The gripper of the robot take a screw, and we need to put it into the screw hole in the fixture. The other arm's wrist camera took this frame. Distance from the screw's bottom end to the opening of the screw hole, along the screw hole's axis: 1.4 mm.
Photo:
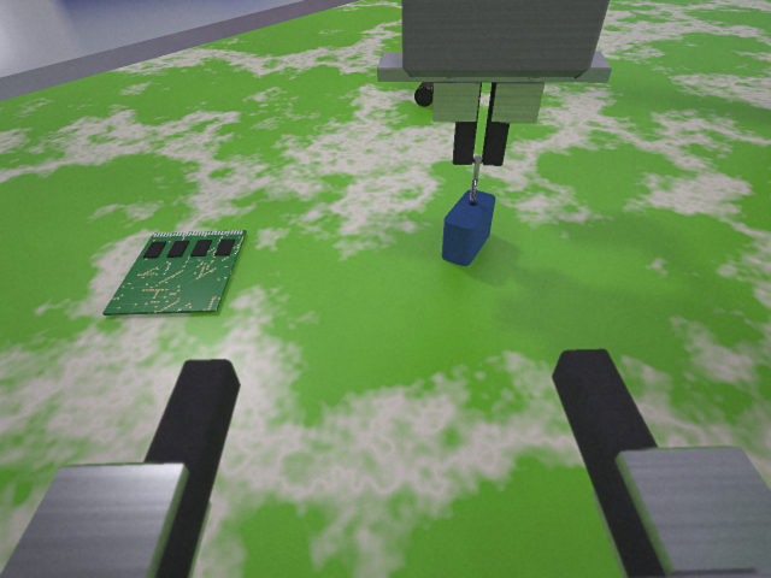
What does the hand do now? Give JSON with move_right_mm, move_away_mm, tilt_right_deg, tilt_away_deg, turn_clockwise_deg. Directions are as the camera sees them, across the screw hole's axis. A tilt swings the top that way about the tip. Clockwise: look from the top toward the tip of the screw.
{"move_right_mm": 0.7, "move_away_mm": -1.6, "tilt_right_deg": -1, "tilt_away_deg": 7, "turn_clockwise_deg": 0}
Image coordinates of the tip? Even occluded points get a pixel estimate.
[472, 199]
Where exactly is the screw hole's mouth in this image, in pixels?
[473, 203]
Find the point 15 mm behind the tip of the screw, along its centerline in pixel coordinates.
[475, 177]
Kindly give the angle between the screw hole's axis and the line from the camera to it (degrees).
57
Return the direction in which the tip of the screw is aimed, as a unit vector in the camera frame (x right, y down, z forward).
[0.05, 0.62, 0.78]
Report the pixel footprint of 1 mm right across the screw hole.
1.8
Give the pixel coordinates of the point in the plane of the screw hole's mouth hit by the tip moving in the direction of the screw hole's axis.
[472, 201]
